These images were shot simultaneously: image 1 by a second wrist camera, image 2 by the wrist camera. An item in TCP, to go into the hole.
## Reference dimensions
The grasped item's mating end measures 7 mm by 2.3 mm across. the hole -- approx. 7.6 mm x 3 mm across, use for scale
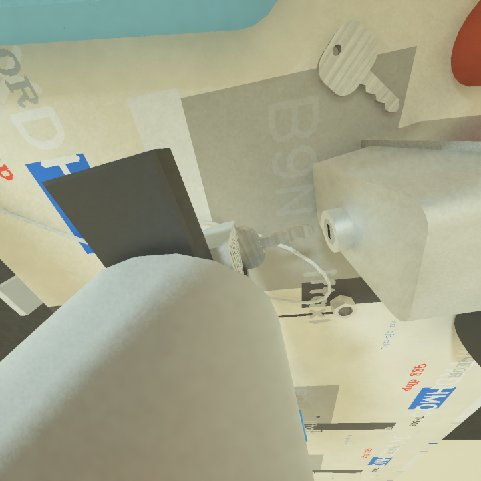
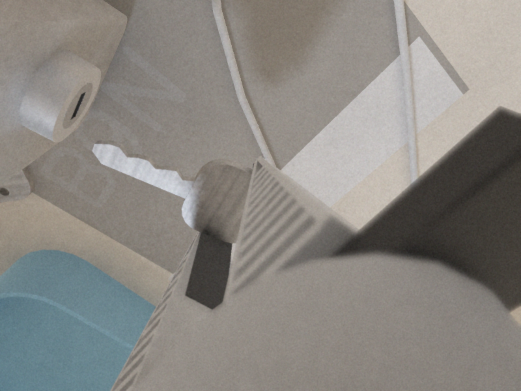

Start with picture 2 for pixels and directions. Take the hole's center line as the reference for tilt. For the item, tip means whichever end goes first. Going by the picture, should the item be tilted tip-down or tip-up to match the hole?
tip-up
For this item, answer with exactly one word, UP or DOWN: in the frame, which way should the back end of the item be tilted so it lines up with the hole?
DOWN
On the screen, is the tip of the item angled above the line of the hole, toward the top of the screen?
No
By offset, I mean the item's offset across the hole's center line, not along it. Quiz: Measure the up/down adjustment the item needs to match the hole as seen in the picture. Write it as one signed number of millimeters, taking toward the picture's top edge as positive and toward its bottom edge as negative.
+6.6 mm
